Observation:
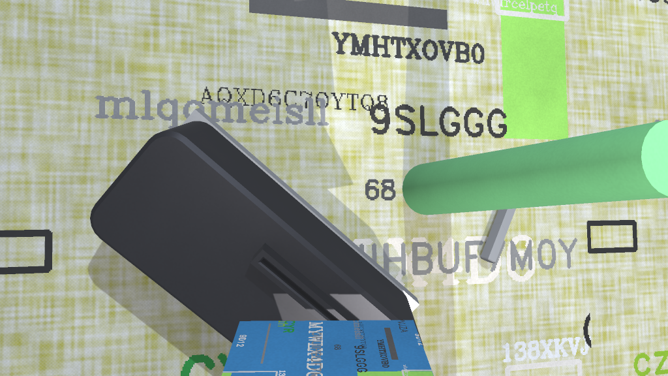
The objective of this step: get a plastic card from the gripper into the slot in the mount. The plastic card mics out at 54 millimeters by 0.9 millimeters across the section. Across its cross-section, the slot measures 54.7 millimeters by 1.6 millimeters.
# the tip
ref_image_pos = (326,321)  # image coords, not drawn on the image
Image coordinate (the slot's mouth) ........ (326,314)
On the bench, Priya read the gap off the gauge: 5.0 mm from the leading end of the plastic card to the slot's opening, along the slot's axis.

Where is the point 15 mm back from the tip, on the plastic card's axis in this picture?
(327,346)
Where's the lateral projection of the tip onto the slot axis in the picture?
(326,322)
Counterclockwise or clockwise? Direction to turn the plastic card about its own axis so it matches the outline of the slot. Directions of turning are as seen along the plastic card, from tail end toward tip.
Clockwise
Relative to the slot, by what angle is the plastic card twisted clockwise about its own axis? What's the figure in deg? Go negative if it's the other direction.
-42
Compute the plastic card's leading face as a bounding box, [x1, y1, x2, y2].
[244, 319, 408, 323]
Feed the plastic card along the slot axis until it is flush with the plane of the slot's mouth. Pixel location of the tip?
(327,314)
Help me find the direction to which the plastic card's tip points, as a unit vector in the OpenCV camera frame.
[-0.02, -0.22, 0.97]
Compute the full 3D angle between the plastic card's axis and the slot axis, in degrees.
1
